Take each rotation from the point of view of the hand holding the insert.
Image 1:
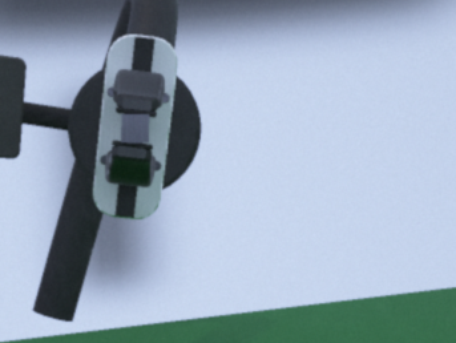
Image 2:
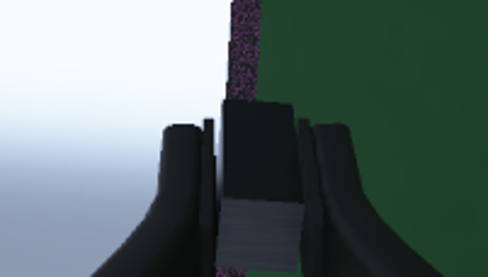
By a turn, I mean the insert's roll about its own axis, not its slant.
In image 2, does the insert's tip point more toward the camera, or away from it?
Away
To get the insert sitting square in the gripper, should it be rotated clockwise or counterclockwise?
Counterclockwise
